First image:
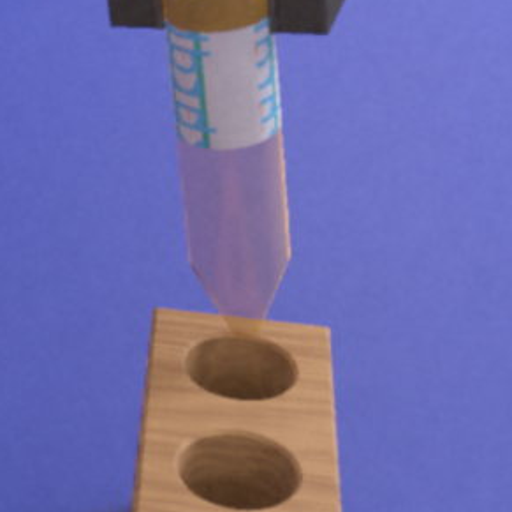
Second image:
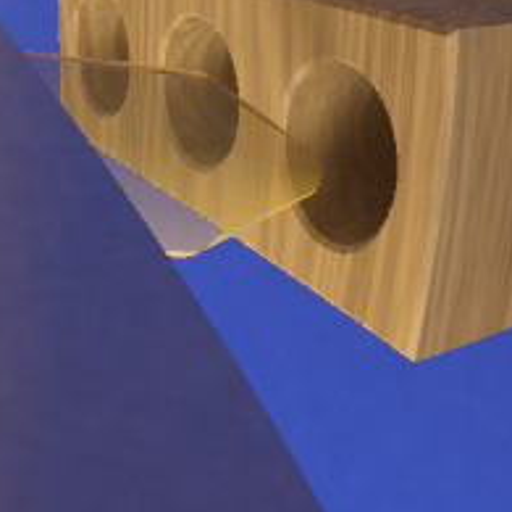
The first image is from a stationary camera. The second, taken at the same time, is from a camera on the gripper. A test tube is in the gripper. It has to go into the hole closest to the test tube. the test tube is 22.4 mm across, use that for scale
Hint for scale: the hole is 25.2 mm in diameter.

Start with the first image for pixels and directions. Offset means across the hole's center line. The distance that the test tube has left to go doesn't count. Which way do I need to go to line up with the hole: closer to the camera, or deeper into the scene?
Closer to the camera.

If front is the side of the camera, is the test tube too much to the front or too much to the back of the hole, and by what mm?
Too much to the back, 3 mm.

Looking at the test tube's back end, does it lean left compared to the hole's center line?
Yes

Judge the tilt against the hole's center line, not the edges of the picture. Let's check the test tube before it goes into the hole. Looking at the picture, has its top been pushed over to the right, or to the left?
Left

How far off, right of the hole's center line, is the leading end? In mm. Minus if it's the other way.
0

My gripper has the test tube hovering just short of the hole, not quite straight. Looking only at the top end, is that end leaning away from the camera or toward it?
Toward the camera.

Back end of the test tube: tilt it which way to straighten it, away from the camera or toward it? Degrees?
Away from the camera, 2.2°
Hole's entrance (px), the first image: [239, 365]
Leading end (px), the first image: [246, 331]
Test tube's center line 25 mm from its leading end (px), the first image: [238, 237]
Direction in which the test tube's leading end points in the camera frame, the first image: [0.11, 0.88, 0.45]
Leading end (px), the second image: [308, 173]
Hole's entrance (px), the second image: [333, 154]
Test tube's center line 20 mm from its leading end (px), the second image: [187, 163]
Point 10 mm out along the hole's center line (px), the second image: [279, 164]
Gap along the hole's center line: 7 mm
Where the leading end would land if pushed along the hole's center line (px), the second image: [347, 166]
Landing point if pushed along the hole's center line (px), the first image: [242, 357]
